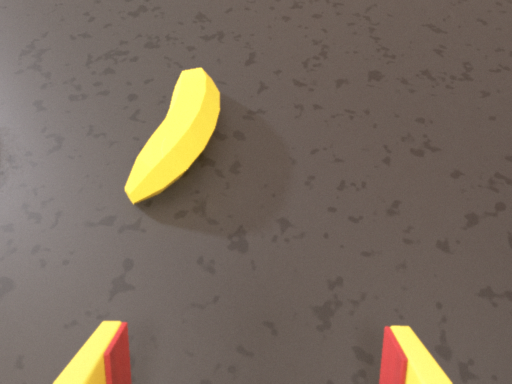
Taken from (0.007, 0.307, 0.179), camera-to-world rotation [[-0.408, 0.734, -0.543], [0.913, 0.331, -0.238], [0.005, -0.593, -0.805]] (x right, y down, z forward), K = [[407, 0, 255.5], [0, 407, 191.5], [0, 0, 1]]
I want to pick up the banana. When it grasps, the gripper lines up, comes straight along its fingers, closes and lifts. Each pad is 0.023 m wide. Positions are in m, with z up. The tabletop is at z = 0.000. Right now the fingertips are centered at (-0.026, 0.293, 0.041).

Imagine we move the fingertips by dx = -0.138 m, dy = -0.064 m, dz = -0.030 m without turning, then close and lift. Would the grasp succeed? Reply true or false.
false

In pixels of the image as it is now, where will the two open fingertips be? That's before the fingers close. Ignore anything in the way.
(183, 105) and (319, 107)
